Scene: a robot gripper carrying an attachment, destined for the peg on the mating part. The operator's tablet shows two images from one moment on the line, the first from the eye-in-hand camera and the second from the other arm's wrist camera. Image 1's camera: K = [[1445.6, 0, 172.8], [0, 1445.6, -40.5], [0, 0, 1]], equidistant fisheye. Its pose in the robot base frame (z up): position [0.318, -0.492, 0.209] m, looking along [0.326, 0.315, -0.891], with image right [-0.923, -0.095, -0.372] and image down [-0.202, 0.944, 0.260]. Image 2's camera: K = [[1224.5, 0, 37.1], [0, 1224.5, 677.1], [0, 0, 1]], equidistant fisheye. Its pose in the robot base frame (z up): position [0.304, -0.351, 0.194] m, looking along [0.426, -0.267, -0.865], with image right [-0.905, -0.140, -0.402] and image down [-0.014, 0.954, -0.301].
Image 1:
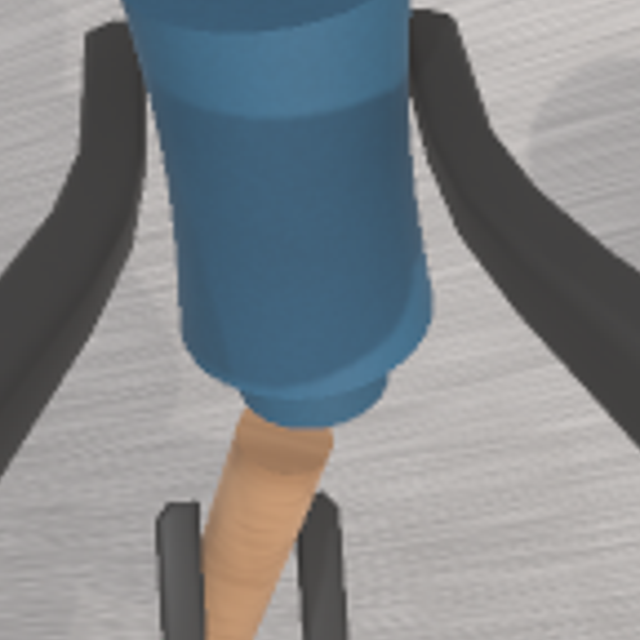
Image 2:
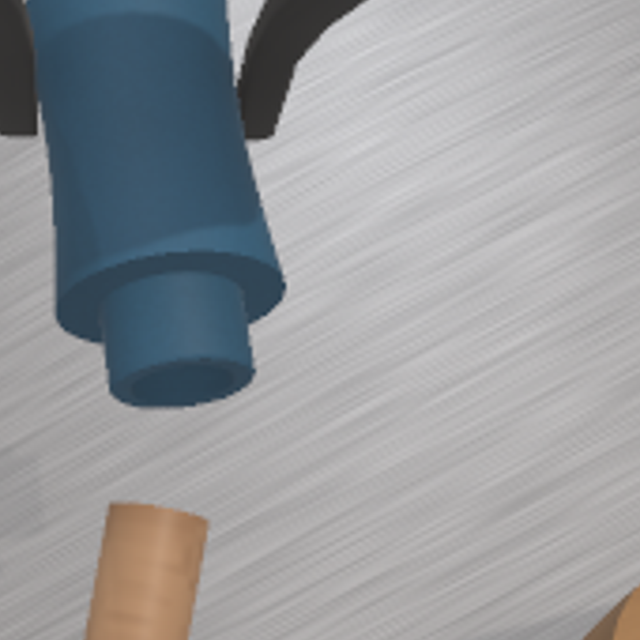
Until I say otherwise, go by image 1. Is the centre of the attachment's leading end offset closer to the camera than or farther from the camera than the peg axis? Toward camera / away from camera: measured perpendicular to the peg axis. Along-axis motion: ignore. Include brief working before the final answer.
Image 1: leading end at [313, 376], peg at [284, 435]
Image 2: leading end at [182, 385], peg at [158, 513]
Let g be the gap along the axis, d the offset away from image 1's camera, and s the offset to the right in image 1
s ≈ 0.8 mm
In image 1 it looks 6.4 mm out along the axis: 0.62 g + 0.79 d = 6.4
In image 2 it looks 13.2 mm out along the axis: 0.99 g - 0.12 d + 0.04 s = 13.2
Solving: g = 13.0 mm, d = -2.1 mm
Final answer: closer

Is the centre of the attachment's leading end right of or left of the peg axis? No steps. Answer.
right

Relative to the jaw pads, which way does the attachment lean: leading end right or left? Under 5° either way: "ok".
right
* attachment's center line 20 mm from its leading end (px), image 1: [295, 217]
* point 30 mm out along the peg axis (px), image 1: [352, 241]
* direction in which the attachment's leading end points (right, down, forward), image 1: [0.14, 0.88, 0.46]
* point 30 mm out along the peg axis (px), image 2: [206, 236]
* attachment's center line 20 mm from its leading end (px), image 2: [156, 211]
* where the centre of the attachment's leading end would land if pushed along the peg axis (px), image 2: [160, 510]
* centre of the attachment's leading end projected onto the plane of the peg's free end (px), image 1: [286, 452]

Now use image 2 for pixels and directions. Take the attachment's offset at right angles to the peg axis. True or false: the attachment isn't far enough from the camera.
True

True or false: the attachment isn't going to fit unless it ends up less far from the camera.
False
